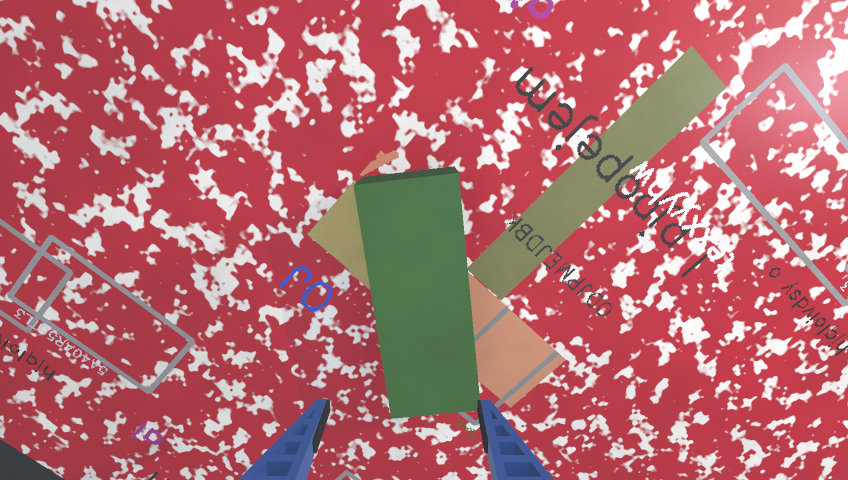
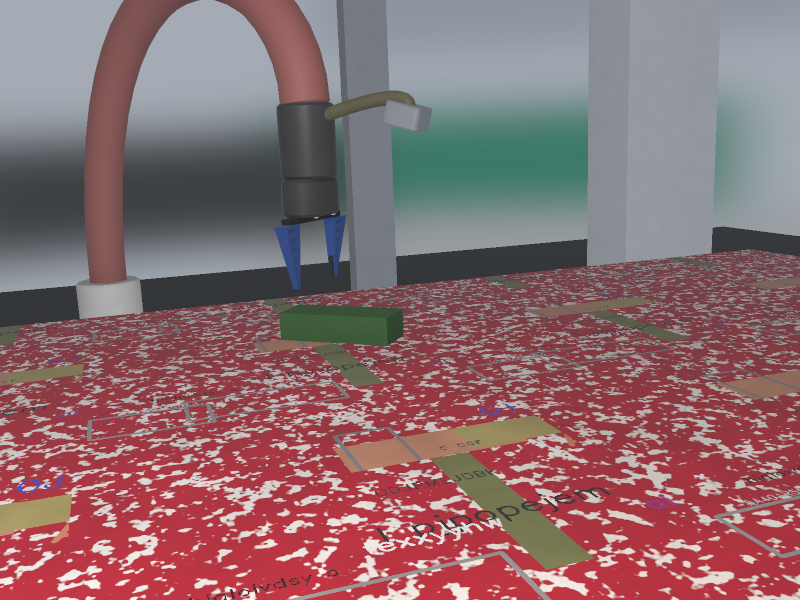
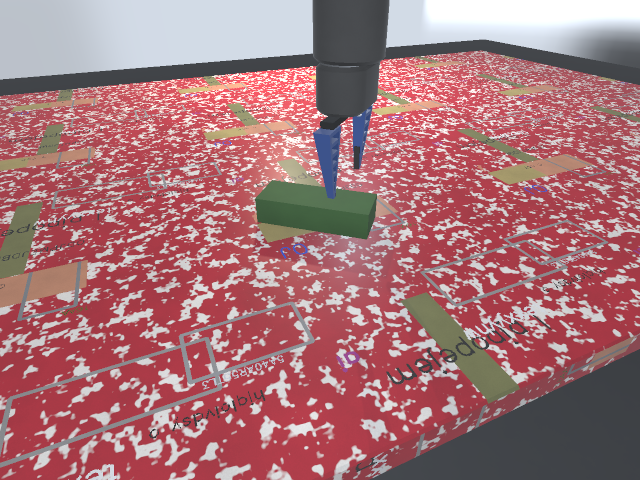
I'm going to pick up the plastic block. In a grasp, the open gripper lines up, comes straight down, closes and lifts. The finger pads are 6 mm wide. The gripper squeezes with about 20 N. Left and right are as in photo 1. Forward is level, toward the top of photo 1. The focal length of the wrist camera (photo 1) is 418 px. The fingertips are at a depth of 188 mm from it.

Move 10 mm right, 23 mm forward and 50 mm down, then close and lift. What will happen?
It's held firmly, and lifts cleanly.

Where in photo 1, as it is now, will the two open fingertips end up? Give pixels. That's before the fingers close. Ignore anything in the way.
[366, 309] and [486, 309]

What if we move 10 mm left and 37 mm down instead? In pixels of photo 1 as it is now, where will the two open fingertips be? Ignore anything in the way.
[327, 359] and [450, 360]

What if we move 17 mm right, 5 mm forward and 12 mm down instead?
[370, 379] and [509, 380]

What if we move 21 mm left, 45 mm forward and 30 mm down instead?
[295, 285] and [431, 285]
